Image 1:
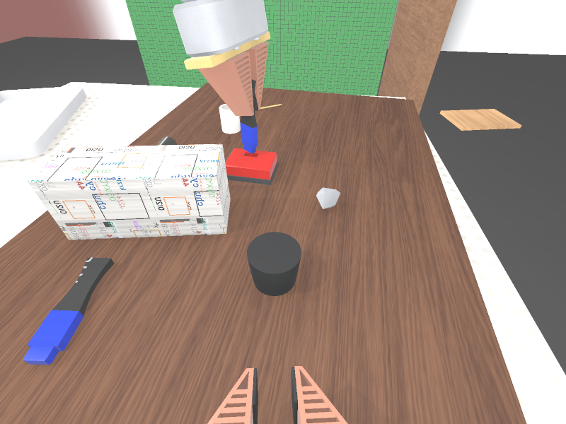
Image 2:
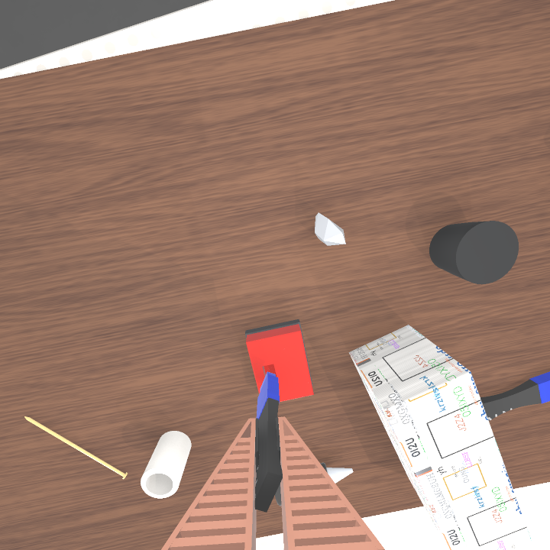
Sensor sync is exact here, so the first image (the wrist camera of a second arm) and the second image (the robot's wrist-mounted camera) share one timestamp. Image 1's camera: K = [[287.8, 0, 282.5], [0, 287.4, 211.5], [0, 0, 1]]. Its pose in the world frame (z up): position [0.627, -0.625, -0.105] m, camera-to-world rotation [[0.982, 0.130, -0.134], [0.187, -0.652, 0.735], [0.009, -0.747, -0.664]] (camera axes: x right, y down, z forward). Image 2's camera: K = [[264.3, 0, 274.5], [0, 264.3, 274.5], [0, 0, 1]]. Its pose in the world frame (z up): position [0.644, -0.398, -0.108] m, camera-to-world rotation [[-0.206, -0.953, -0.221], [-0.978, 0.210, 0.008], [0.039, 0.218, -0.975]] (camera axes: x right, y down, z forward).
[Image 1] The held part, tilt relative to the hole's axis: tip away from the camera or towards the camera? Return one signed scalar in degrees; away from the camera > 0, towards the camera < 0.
0
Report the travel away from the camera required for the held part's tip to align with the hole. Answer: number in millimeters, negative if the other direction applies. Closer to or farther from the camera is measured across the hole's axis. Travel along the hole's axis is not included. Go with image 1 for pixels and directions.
-2
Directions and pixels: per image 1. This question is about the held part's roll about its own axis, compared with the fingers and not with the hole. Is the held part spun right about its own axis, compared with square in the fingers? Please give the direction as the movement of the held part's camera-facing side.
No
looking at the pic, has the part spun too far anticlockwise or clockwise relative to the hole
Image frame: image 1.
clockwise
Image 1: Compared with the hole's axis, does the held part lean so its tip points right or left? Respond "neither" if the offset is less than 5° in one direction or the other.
neither
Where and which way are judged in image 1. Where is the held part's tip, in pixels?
x=250, y=151
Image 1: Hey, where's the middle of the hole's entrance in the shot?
x=251, y=154
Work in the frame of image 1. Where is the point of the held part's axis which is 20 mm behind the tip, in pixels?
x=249, y=132
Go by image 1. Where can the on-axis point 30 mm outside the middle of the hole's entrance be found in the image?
x=248, y=126
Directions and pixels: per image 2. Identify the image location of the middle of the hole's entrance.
x=270, y=375
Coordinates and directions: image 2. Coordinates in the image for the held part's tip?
x=267, y=380
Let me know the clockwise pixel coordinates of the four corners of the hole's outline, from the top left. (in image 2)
x=262, y=366, x=273, y=363, x=278, y=383, x=267, y=385
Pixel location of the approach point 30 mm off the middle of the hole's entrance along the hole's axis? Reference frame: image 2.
x=271, y=409
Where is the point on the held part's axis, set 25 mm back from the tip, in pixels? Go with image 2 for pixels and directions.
x=267, y=408
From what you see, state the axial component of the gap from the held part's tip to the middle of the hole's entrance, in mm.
3
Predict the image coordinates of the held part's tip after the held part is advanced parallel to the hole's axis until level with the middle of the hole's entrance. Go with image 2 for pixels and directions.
x=267, y=377
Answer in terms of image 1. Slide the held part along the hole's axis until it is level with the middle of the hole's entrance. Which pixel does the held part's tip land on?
x=250, y=153
